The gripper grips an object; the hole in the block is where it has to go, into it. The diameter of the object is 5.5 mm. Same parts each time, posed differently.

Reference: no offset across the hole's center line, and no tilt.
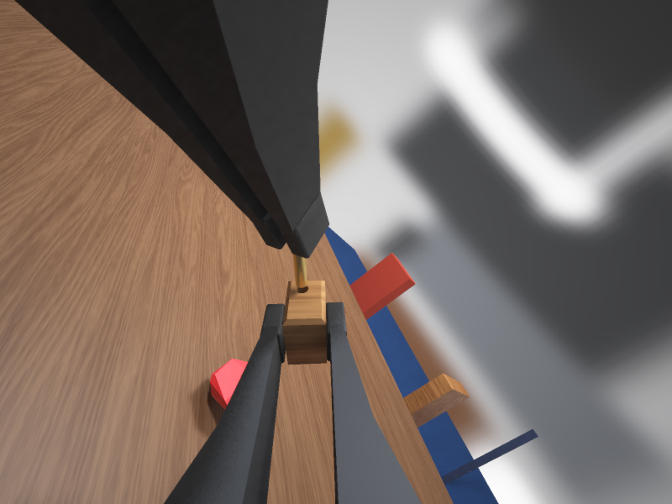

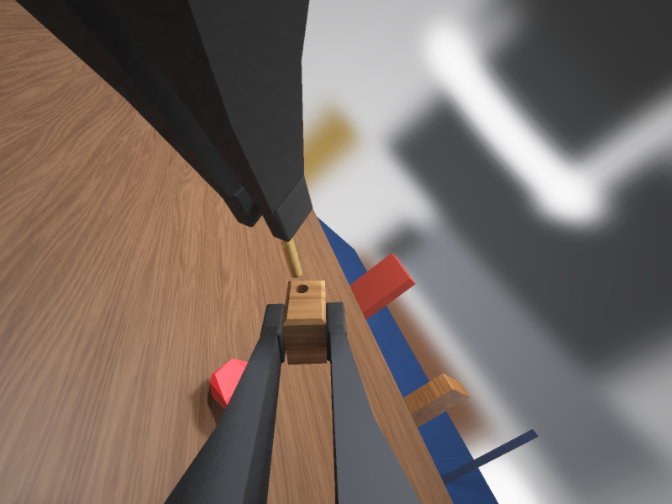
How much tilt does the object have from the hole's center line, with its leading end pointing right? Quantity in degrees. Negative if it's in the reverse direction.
10

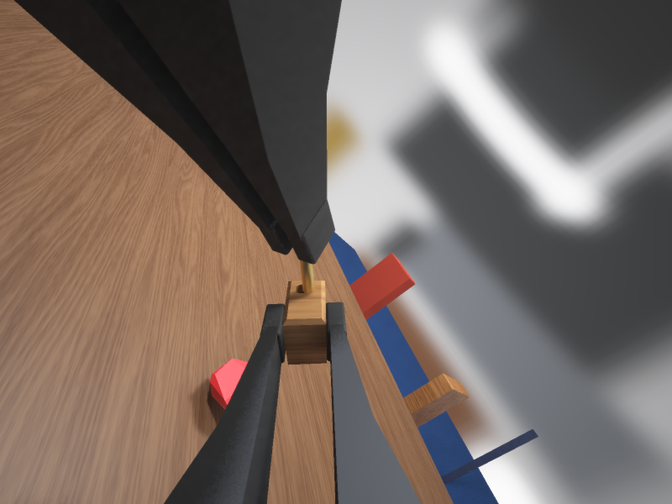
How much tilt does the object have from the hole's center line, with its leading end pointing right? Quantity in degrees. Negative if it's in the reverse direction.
1

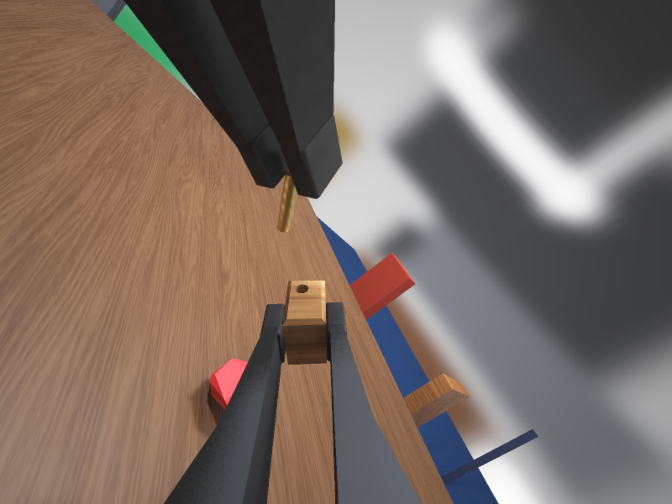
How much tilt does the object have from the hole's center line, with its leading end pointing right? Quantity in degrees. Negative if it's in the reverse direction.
-12

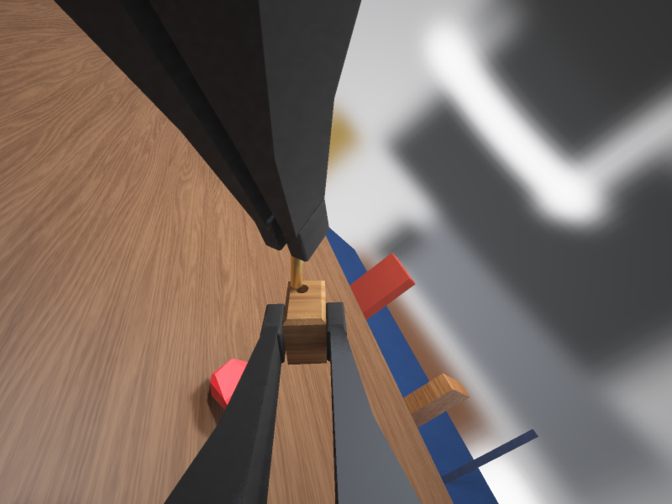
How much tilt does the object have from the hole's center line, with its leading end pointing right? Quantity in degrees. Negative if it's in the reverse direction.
-5

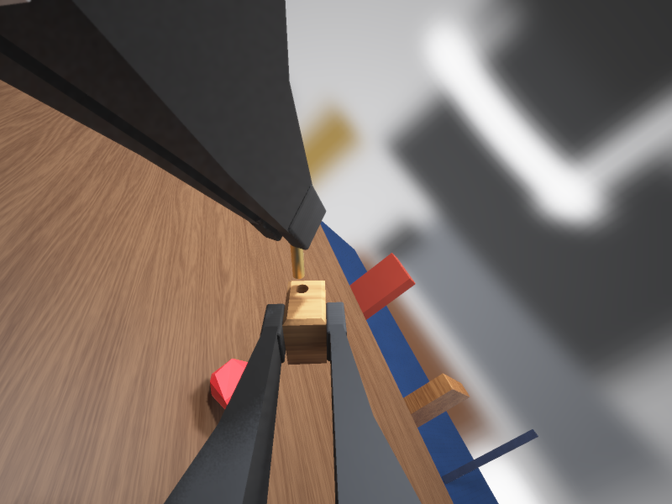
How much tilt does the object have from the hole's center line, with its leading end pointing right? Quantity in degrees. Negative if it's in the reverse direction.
-1

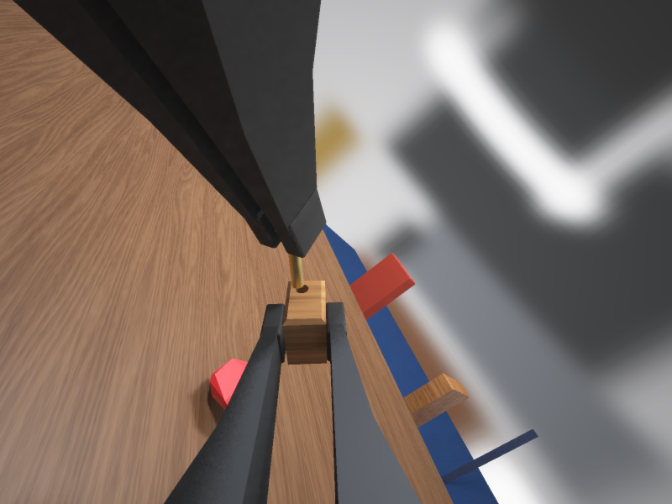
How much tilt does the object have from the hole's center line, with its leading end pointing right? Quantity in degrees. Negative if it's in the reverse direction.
0

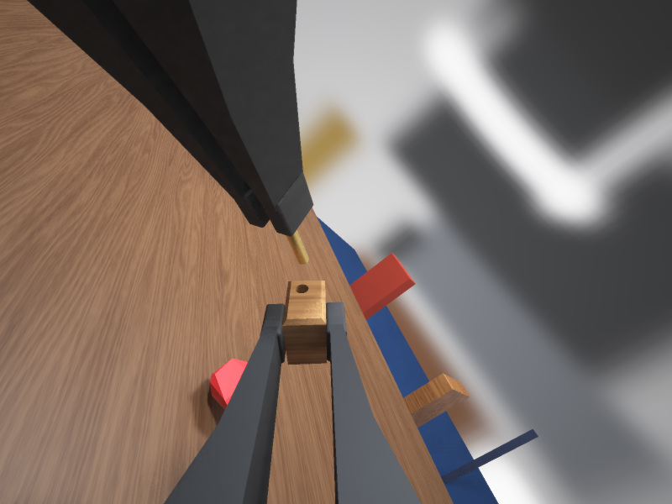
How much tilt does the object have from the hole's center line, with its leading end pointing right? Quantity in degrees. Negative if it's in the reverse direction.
15
